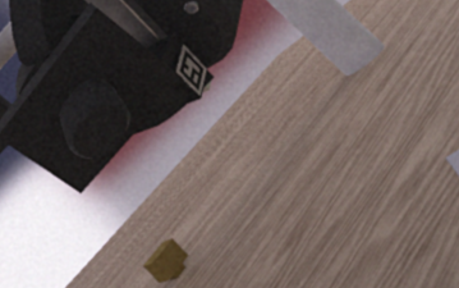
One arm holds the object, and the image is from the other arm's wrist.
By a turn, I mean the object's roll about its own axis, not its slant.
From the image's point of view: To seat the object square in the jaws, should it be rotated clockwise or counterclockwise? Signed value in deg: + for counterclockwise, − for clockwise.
-5
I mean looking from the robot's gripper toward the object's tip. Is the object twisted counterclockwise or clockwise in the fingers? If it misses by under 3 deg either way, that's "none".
Clockwise
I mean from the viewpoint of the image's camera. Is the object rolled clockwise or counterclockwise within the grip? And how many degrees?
Counterclockwise, 5 deg
